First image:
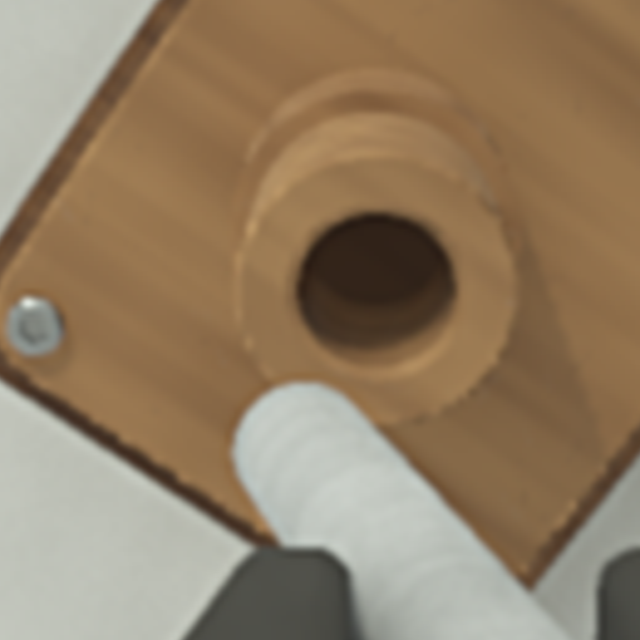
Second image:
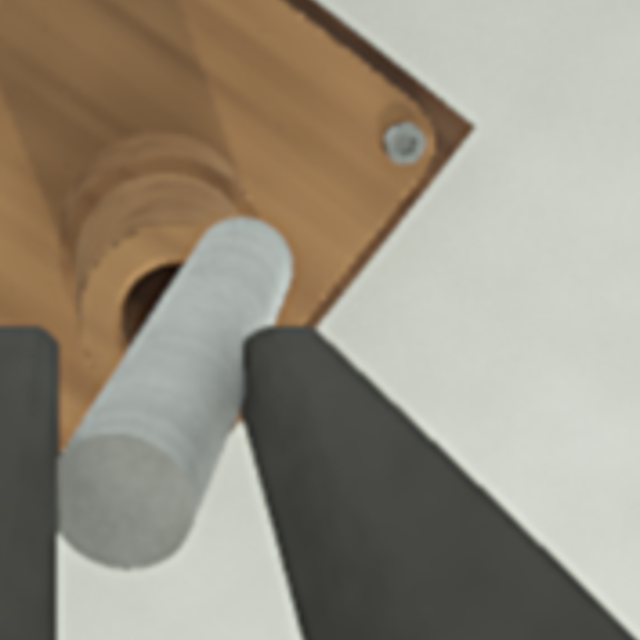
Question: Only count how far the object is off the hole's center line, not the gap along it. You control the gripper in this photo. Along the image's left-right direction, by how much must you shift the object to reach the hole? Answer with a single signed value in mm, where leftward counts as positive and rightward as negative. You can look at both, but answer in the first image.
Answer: -5.2 mm
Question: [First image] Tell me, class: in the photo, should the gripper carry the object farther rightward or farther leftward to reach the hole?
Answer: It should carry it farther rightward.
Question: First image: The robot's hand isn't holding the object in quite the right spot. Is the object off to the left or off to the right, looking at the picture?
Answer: It's off to the left.
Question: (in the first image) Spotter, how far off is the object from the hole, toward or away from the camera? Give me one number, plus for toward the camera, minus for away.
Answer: -9.6 mm
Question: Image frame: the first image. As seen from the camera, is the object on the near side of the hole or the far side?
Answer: far
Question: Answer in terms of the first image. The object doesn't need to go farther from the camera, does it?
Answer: No, it doesn't.
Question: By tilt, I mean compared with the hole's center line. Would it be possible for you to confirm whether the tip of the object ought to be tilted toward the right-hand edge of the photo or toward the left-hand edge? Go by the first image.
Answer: It ought to be tilted toward the right-hand edge.
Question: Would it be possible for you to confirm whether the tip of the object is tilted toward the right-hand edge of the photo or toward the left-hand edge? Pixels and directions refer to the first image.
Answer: It is tilted toward the left-hand edge.
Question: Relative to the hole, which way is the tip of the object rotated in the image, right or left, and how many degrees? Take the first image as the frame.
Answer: Left, 15 degrees
